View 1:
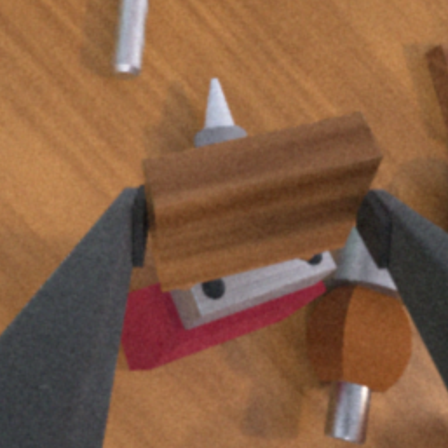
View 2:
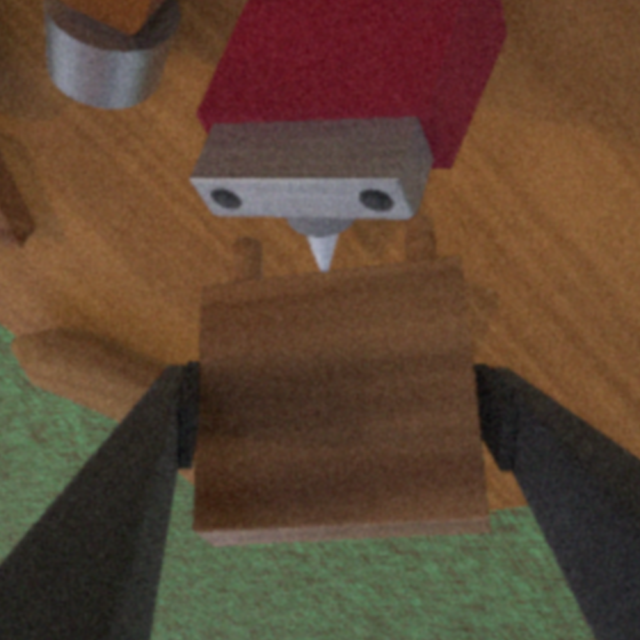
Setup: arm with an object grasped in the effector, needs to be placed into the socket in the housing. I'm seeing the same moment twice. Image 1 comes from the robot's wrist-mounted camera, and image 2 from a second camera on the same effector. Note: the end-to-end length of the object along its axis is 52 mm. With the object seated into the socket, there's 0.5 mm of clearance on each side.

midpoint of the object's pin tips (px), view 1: (244, 266)
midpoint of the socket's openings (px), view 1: (264, 269)
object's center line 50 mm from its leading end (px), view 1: (261, 161)
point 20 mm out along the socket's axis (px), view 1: (297, 241)
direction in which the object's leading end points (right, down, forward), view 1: [0.00, 0.54, 0.84]
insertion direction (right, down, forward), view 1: [-0.30, 0.49, 0.82]
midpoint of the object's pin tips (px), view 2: (331, 231)
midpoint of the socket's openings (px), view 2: (298, 199)
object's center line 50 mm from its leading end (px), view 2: (341, 521)
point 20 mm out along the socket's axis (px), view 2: (263, 293)
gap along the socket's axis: 6.0 mm
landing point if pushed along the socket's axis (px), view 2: (340, 204)
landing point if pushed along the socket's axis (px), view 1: (236, 274)
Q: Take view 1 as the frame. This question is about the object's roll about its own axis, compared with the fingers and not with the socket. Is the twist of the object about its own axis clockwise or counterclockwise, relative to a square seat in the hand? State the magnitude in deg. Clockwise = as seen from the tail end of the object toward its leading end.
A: counterclockwise, 15°
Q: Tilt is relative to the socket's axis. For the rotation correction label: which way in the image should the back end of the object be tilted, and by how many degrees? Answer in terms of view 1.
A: Right, 18°
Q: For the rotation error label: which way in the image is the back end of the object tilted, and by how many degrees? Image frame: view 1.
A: Left, 18°
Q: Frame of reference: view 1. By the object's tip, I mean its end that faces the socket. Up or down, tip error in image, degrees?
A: Down 2°
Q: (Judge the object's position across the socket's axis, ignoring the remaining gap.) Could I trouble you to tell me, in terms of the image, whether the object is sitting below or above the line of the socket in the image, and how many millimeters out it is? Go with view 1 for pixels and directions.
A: Below, 2.0 mm
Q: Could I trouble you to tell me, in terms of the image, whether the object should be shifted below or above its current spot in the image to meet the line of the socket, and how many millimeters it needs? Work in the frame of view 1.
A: Above, 2.0 mm
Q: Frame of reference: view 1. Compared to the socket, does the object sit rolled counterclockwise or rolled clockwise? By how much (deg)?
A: clockwise, 9°
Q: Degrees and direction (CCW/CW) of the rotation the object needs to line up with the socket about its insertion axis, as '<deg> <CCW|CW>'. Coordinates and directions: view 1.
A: 9 CCW
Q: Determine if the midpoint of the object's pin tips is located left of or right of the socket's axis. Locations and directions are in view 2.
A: right
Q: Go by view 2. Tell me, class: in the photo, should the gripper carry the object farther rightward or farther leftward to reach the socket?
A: It should carry it farther leftward.
